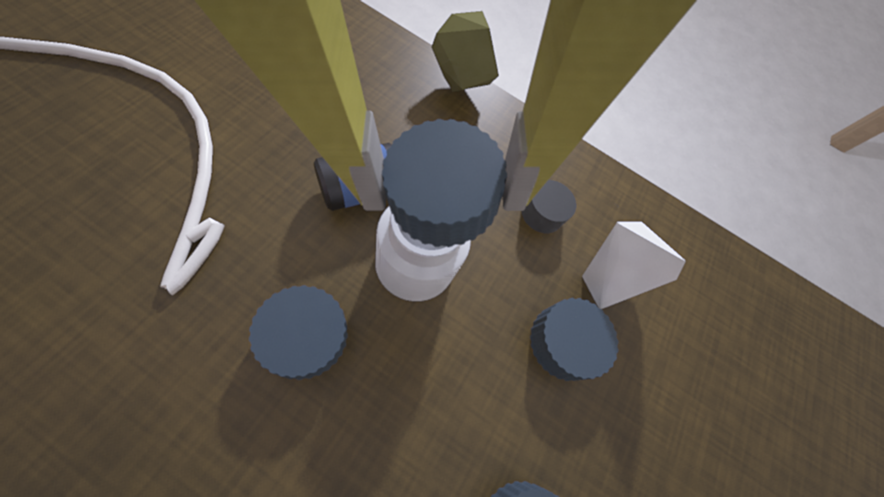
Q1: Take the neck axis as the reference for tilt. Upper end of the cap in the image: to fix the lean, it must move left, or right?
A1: right
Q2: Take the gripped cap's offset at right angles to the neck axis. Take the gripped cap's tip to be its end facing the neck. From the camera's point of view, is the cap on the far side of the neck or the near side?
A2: The near side
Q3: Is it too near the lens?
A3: Yes
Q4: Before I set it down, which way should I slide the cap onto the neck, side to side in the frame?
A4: Left
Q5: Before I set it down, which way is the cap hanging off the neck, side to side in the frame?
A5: Right
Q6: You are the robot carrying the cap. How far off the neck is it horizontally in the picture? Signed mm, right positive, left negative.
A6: +2 mm
